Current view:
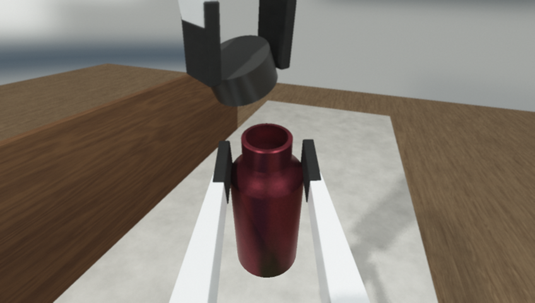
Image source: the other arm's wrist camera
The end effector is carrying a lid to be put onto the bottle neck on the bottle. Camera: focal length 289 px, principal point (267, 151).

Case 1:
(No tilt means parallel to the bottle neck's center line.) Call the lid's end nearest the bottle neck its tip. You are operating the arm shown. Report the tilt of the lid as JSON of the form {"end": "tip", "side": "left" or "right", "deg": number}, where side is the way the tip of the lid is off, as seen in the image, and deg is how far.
{"end": "tip", "side": "right", "deg": 16}
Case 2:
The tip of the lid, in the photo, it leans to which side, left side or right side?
right
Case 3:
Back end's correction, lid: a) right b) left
a
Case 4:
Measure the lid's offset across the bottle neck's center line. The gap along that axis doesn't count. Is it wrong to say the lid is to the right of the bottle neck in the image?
Yes
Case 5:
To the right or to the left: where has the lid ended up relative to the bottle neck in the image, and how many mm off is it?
To the left, 9.7 mm
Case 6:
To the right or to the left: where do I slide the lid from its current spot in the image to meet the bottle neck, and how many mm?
To the right, 9.7 mm
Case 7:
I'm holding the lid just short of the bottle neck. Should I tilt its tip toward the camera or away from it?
Toward the camera.
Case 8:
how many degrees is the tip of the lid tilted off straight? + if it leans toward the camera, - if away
-13°
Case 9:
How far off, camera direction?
4.8 mm too far from the camera.
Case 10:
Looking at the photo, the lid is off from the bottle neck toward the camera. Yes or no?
No
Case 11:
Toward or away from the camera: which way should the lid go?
Toward the camera
